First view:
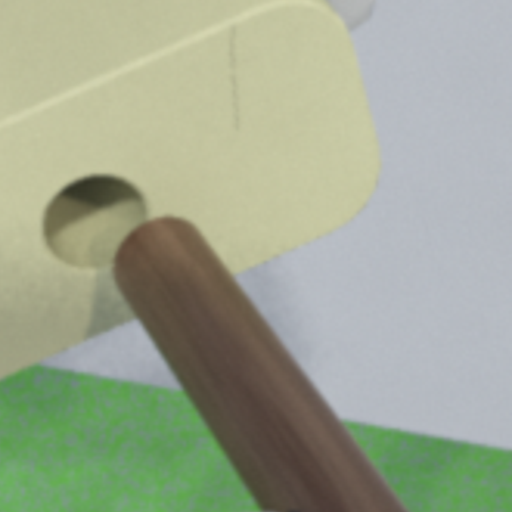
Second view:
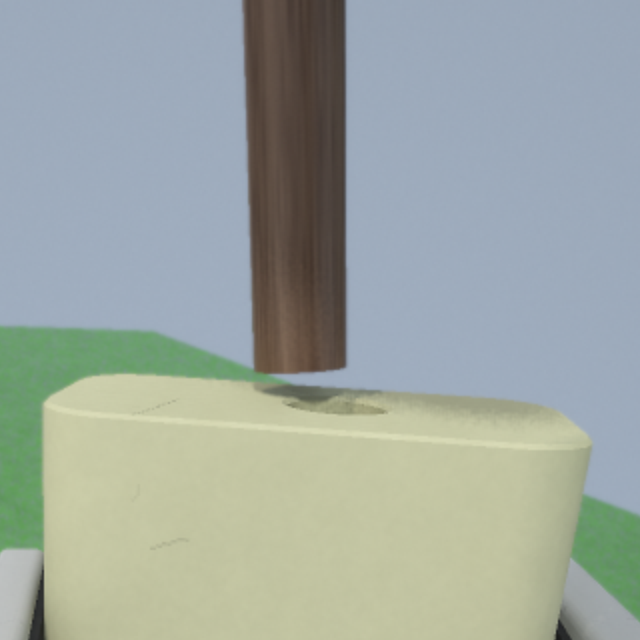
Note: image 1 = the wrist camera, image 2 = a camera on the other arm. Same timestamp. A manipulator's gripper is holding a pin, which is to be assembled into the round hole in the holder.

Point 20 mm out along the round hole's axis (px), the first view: [163, 384]
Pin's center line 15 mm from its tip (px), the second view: [296, 172]
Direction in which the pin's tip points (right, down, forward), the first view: [-0.38, -0.64, 0.66]
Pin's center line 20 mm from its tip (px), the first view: [266, 415]
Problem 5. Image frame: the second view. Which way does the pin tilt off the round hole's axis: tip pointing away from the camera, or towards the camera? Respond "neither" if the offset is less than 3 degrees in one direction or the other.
neither
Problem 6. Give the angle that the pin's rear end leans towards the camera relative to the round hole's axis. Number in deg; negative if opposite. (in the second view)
-2
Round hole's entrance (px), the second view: [337, 404]
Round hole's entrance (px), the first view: [96, 225]
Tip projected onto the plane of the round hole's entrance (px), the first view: [152, 246]
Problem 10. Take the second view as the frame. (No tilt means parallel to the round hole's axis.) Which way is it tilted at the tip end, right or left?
right
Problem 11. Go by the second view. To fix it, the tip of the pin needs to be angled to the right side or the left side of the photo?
It needs to be angled to the left side.
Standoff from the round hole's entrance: 2 mm
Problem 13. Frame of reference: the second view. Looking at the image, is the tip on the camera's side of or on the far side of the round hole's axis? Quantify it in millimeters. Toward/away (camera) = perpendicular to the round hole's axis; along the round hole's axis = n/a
4 mm to the far side
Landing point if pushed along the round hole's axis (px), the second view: [297, 394]
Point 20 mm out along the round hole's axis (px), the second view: [365, 126]
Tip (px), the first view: [159, 261]
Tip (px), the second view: [299, 368]
